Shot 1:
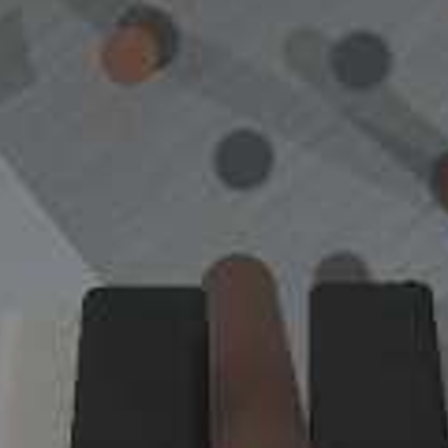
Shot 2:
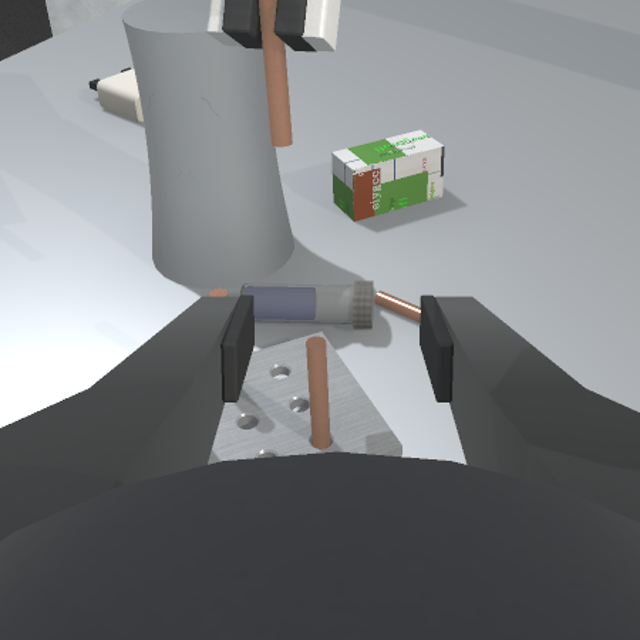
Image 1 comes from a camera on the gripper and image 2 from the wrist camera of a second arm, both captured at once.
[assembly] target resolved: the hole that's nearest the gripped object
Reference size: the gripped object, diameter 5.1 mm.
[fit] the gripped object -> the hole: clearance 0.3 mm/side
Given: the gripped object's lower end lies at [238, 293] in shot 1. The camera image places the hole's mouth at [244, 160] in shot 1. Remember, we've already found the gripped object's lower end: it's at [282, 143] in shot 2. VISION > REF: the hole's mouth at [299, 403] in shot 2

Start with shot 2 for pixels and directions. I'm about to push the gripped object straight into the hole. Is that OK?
No. Swing the gripped object's rear end 5° toward the camera, pivoting on its tip. Shift the gripped object 0.5 mm toward the camera. Then guide it straight in.
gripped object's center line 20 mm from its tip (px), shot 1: [250, 379]
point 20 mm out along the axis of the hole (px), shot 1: [243, 181]
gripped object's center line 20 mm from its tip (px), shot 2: [275, 61]
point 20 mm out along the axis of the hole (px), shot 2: [295, 349]
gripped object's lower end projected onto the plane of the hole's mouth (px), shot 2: [300, 402]
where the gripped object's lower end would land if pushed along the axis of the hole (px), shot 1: [244, 166]
